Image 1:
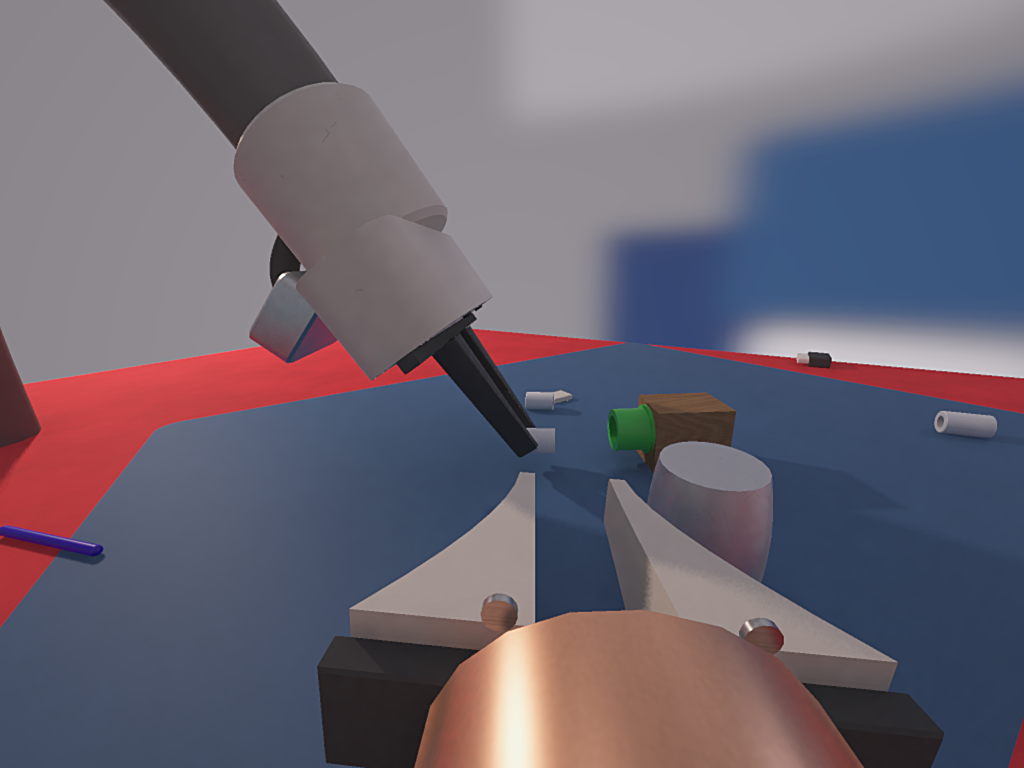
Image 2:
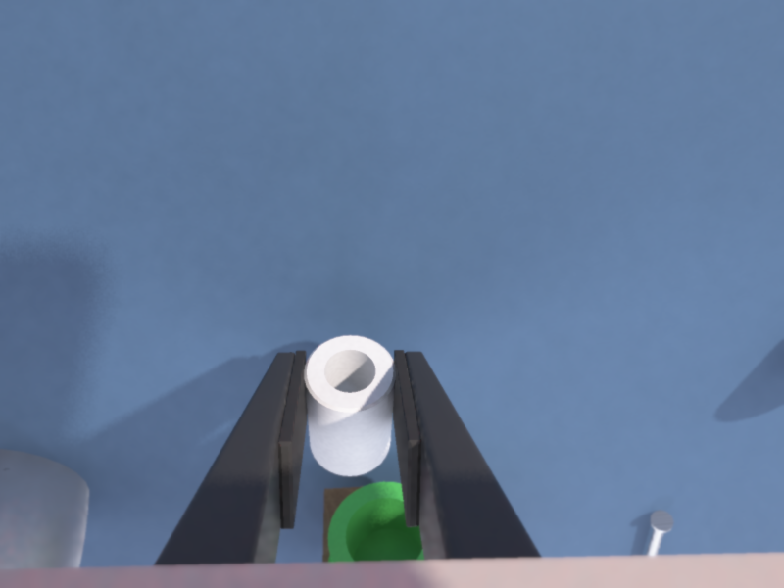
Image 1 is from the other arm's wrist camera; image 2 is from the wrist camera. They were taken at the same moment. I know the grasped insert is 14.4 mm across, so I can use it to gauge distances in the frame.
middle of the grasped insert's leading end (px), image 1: [554, 441]
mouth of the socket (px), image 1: [612, 429]
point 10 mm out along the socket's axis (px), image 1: [595, 430]
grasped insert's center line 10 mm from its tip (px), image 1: [537, 440]
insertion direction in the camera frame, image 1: [1.00, -0.03, 0.00]
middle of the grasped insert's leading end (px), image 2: [350, 438]
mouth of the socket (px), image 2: [385, 535]
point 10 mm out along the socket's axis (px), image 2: [382, 515]
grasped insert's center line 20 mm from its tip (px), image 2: [350, 377]
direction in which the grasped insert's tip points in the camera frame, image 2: [-0.04, 0.64, 0.77]
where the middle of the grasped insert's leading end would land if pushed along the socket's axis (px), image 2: [364, 518]
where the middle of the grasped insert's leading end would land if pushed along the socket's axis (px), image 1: [614, 439]
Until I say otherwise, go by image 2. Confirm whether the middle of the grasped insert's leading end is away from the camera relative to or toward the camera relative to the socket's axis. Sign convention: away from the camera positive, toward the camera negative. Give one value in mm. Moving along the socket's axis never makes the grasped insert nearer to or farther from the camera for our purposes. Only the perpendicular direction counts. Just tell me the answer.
4.4
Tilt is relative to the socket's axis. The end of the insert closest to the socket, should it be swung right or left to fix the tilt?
It should be swung right.
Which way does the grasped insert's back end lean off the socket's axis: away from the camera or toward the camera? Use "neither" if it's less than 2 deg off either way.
neither
